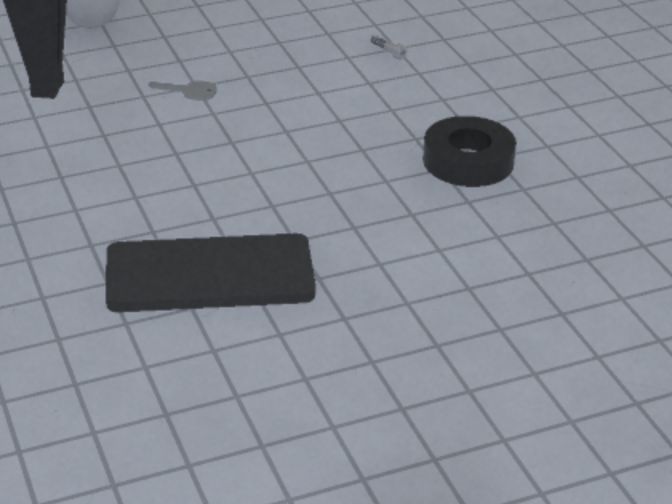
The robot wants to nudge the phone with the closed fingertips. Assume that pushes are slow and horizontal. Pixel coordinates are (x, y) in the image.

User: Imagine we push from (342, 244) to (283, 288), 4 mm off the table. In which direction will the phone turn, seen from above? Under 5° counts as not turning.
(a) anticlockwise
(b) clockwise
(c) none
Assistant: b
